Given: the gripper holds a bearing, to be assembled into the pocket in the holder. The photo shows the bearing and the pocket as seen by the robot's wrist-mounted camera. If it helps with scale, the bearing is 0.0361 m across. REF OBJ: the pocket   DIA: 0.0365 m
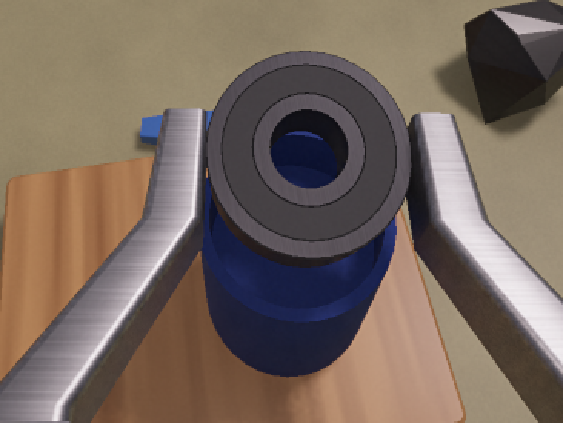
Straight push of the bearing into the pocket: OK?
Not yet. Swing the bearing's back end 3° to the left and 13° further from the camera, pivoting on its lower end. Move the bearing 3.0 mm nearer to the camera. Then push it straight in.

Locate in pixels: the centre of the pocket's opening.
(296, 214)

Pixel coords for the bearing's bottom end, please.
(301, 166)

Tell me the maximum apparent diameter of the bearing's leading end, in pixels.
192 px

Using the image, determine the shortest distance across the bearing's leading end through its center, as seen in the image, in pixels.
183 px

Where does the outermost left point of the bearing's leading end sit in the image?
(210, 149)

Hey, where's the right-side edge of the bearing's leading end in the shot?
(394, 184)

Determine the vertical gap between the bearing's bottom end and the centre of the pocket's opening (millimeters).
16.2 mm

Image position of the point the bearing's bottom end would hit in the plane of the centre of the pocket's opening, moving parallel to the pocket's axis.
(296, 200)
